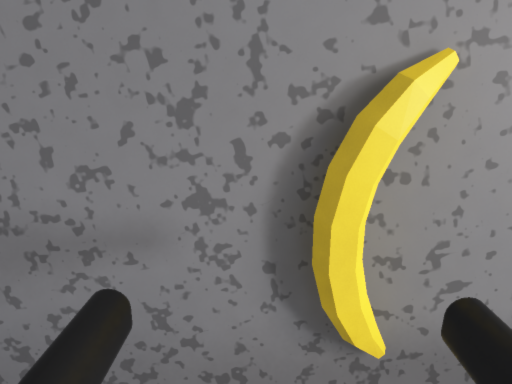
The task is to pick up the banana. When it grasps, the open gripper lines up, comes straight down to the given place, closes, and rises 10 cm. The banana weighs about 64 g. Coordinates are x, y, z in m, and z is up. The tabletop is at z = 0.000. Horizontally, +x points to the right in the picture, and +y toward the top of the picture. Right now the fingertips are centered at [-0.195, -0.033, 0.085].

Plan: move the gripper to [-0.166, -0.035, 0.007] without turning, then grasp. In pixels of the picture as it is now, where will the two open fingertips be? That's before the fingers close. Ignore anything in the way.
[239, 228] and [420, 232]

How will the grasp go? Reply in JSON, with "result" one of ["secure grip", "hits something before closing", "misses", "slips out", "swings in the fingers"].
{"result": "secure grip"}

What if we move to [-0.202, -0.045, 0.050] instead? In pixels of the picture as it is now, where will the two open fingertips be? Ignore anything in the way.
[148, 288] and [377, 293]

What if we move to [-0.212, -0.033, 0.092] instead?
[68, 328] and [398, 336]

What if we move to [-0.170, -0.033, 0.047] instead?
[224, 259] and [456, 264]
